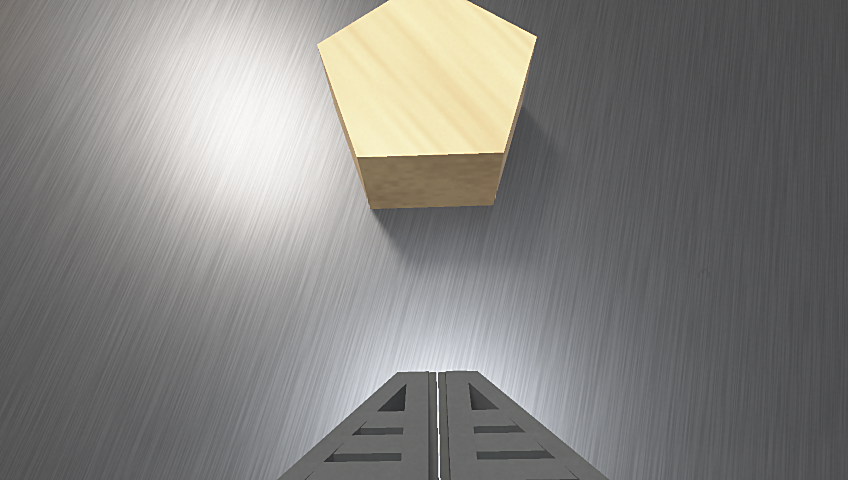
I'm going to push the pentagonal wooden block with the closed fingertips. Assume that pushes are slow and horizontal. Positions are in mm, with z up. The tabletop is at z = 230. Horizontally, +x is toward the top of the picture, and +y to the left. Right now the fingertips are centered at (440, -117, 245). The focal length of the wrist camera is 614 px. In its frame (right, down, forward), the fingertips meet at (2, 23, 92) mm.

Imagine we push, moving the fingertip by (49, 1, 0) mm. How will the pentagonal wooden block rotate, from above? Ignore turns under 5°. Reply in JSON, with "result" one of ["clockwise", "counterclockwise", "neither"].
{"result": "neither"}

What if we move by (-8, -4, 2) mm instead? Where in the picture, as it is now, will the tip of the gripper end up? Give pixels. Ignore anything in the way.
(468, 454)
